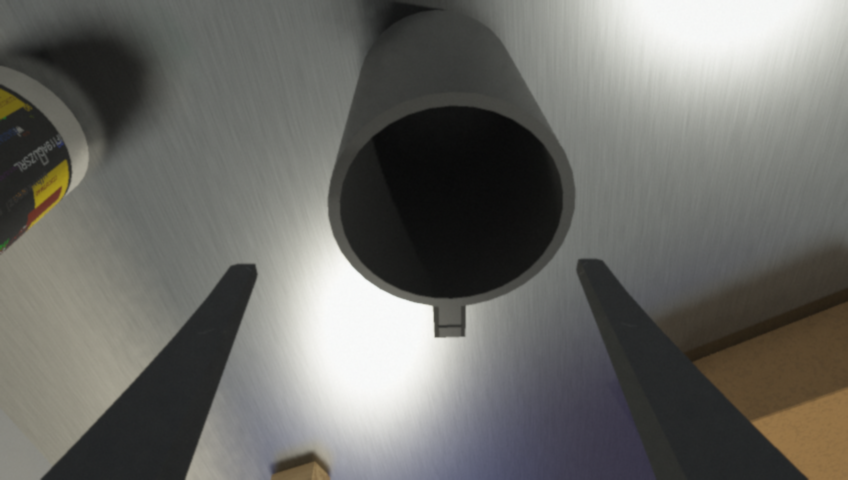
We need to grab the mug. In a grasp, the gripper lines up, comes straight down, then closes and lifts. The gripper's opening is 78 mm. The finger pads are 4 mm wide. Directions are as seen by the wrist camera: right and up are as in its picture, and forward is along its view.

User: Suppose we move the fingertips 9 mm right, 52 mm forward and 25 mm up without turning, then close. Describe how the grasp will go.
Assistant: It's held firmly, and lifts cleanly.
